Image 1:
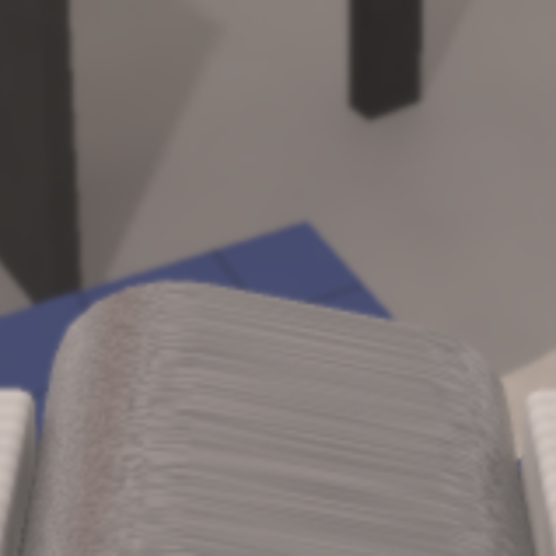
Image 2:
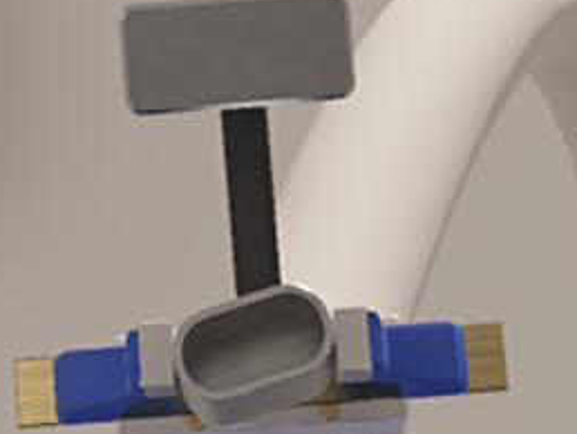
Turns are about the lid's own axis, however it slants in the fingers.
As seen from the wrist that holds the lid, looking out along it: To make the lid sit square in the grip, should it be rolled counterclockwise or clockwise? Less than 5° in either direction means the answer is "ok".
Counterclockwise
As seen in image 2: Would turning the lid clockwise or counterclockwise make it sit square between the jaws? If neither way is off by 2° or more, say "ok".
Clockwise
